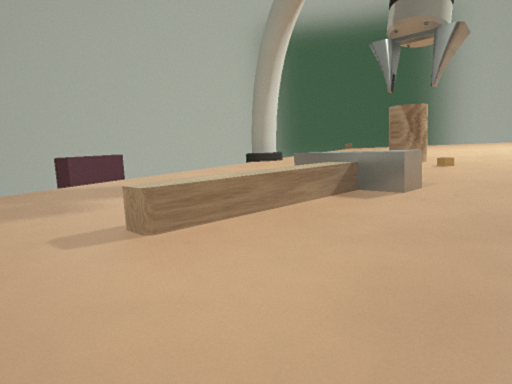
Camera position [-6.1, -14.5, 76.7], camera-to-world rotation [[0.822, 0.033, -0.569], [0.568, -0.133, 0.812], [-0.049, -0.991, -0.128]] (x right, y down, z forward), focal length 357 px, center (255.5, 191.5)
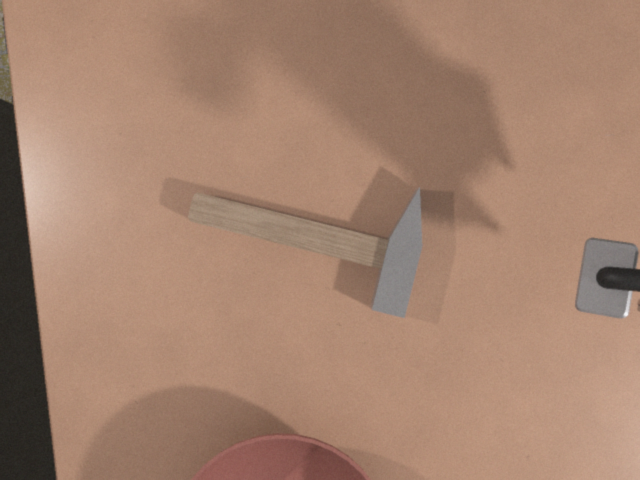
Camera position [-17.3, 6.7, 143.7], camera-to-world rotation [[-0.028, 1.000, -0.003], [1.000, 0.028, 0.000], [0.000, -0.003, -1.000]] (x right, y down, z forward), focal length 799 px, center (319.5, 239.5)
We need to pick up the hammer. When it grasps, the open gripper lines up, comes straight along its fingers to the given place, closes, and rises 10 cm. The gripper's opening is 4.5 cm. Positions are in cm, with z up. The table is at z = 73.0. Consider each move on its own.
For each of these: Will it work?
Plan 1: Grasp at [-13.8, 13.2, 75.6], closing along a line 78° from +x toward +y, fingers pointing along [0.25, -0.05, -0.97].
Yes.
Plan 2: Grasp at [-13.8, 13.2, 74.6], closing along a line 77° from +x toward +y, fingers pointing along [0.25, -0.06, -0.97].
Yes.
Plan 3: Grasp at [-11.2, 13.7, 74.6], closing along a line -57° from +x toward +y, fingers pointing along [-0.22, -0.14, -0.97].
No.
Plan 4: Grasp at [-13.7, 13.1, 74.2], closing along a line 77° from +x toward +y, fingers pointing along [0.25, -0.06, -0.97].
Yes.
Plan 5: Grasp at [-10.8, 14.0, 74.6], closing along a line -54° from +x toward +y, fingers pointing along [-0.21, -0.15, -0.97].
No.
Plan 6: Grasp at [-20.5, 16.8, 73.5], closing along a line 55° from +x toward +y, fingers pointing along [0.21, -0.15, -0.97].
No.
